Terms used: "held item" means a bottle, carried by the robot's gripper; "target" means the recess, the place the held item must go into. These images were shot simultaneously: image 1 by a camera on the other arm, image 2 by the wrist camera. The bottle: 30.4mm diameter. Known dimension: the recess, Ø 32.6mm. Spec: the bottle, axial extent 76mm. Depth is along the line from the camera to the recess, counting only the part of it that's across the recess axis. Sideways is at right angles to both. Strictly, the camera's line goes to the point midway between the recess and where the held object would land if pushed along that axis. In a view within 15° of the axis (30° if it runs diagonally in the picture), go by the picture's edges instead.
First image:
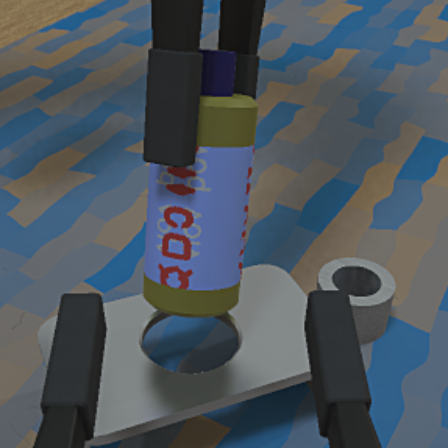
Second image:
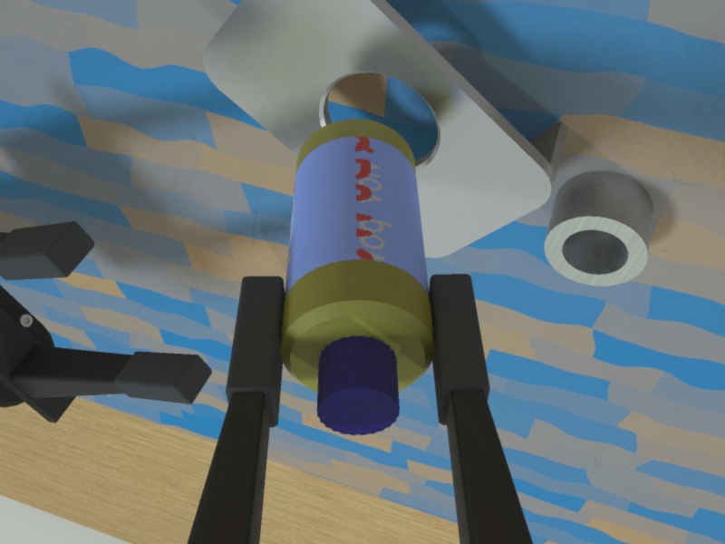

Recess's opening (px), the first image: [190, 335]
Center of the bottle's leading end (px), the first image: [190, 302]
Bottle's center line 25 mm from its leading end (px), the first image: [196, 225]
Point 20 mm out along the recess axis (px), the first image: [190, 289]
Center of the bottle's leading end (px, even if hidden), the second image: [355, 165]
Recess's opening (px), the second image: [378, 127]
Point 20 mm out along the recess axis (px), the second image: [354, 174]
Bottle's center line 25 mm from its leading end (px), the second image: [356, 228]
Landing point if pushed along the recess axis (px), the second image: [374, 127]
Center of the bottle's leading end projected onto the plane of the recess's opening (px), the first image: [190, 338]
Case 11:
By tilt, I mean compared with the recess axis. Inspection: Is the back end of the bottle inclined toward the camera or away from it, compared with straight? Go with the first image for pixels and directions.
The back end is inclined 20° away from the camera.
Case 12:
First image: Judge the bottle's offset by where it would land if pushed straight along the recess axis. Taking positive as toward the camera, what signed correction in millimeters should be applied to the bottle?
-1.2 mm
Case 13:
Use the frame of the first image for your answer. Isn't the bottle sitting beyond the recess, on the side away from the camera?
No
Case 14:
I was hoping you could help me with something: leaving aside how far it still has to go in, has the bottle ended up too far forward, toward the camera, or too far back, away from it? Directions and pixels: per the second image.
back
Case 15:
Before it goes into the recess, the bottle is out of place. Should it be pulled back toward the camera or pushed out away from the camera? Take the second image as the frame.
Pulled back
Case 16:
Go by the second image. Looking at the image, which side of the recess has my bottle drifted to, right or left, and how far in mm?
Left, 0.8 mm
